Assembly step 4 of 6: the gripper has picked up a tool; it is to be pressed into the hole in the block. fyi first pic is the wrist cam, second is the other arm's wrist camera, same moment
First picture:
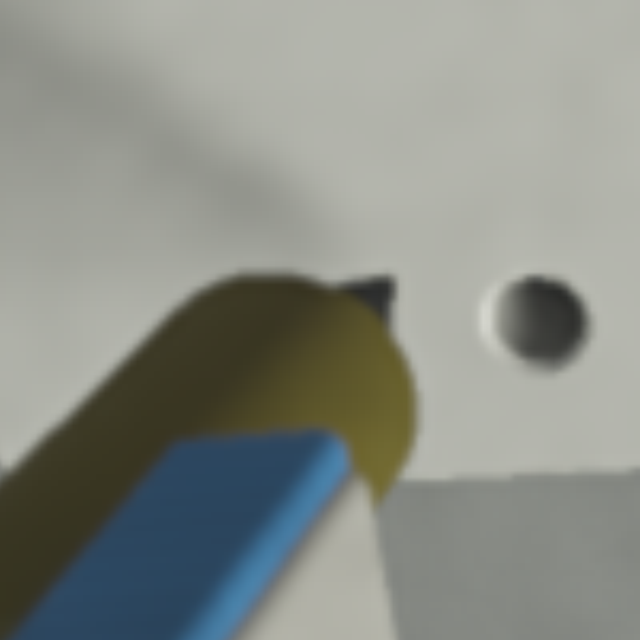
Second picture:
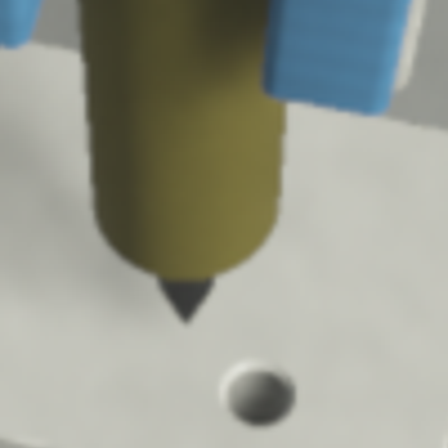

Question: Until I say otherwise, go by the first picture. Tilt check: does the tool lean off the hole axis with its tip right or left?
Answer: right

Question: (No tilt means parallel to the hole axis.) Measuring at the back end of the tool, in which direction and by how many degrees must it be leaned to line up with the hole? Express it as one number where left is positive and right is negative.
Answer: -1.8°

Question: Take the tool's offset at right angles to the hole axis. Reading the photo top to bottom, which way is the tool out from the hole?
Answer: Toward the top

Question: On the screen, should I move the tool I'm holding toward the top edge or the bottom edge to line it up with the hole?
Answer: bottom
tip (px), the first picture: x=389, y=279
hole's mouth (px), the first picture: x=535, y=322
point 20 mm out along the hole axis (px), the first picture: x=429, y=480
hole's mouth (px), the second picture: x=258, y=393
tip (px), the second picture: x=186, y=321
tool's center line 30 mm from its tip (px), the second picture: x=185, y=65
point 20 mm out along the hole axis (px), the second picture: x=278, y=244
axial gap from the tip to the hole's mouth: 1.9 mm
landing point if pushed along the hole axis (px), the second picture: x=185, y=335
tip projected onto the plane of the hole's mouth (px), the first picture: x=400, y=265
